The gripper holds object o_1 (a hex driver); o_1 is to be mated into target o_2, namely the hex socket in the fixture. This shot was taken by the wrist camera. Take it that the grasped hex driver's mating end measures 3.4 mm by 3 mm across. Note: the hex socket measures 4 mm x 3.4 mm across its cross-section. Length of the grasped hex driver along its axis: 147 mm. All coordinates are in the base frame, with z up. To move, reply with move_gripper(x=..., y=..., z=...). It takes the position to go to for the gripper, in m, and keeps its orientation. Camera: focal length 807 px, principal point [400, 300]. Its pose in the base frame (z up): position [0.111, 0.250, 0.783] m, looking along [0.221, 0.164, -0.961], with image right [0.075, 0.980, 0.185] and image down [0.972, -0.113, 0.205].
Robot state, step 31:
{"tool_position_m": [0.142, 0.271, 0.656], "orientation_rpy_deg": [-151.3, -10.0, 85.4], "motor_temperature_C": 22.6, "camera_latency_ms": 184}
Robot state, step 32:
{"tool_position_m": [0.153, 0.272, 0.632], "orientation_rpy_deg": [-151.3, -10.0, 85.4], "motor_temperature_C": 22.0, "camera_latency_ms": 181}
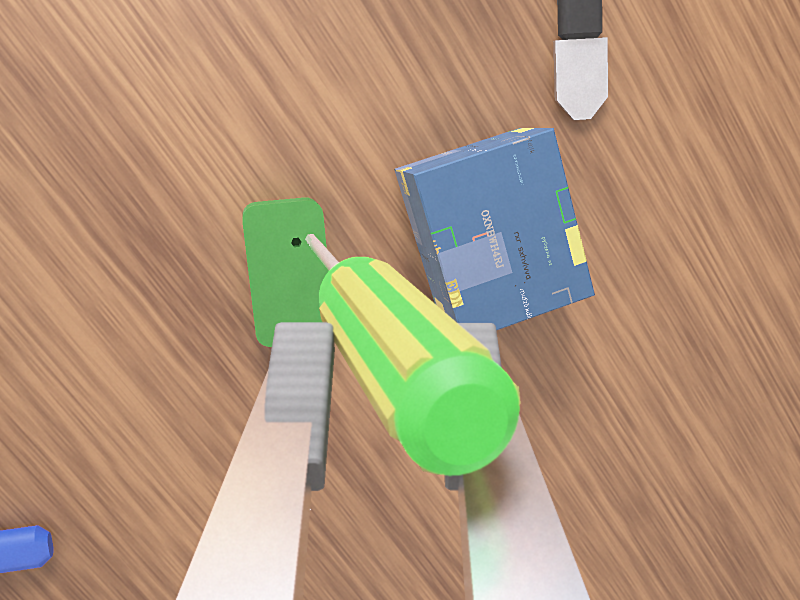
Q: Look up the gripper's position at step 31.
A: [0.142, 0.271, 0.656]

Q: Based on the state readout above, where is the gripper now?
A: [0.153, 0.272, 0.632]

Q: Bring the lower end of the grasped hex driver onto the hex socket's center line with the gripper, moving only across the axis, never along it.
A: move_gripper(x=0.160, y=0.270, z=0.632)

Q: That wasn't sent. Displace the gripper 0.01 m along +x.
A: move_gripper(x=0.163, y=0.272, z=0.632)
